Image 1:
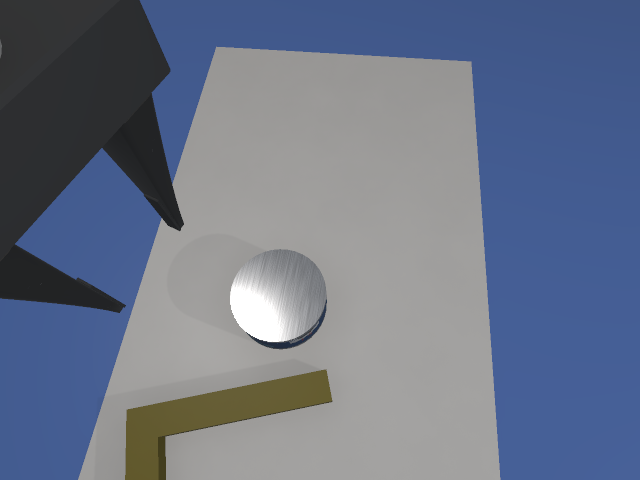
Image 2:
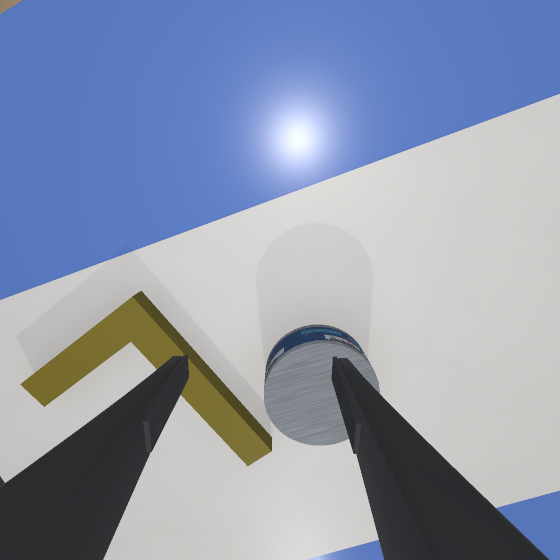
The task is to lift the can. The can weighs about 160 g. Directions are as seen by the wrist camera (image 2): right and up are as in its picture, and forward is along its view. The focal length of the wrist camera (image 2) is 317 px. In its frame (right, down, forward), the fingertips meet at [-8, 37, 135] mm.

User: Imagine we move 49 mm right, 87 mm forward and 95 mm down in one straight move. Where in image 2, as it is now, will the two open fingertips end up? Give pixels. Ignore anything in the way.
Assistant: [294, 468] and [381, 469]

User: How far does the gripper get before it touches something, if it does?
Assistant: All the way

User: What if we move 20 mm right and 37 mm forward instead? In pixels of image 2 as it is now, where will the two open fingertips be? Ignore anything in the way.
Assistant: [244, 348] and [357, 349]

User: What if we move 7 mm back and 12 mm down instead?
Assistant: [183, 400] and [334, 402]
